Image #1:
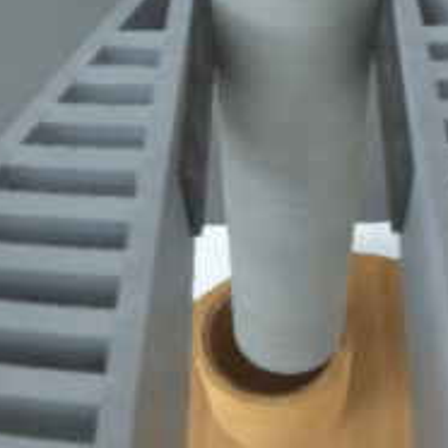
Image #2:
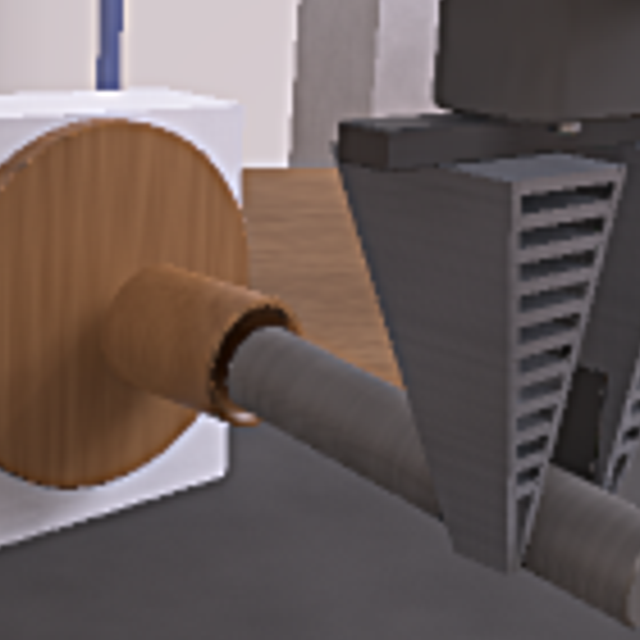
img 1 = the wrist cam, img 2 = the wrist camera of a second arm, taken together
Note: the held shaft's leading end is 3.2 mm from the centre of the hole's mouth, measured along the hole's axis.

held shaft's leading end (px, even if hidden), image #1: (288, 329)
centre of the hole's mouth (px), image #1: (273, 333)
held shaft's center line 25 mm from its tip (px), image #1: (290, 250)
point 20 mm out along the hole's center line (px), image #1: (269, 286)
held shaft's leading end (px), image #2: (258, 366)
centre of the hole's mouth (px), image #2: (257, 363)
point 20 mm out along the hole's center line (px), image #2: (327, 387)
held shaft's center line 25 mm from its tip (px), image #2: (345, 412)
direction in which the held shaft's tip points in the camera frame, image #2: [-0.74, -0.33, 0.59]
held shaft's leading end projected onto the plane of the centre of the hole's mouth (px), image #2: (247, 362)
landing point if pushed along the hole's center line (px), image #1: (289, 336)

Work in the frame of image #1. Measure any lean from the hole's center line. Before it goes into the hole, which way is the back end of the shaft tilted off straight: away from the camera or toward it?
The back end is tilted 6° away from the camera.

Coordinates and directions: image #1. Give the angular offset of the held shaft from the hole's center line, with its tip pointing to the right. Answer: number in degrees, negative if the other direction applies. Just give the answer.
-2

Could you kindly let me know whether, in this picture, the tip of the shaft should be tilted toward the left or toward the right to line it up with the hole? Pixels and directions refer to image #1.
The tip should be tilted toward the right.

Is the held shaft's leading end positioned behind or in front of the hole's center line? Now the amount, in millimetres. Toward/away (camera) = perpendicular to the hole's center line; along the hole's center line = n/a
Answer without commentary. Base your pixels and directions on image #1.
0.7 mm in front
